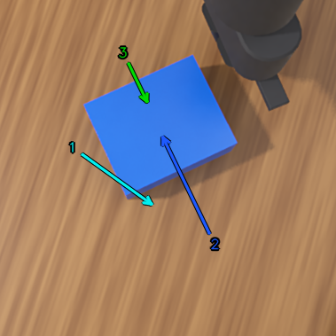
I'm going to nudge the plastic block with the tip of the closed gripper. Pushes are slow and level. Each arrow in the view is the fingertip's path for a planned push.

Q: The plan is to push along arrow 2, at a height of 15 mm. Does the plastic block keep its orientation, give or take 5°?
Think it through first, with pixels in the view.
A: The push goes from (209, 233) to (162, 137).
In the view, it goes mostly up.
The center of mass is at (159, 128).
The push's line passes through the center of mass.
Pushing up, through the center of mass, slides it with almost no turn.
Answer: Yes.
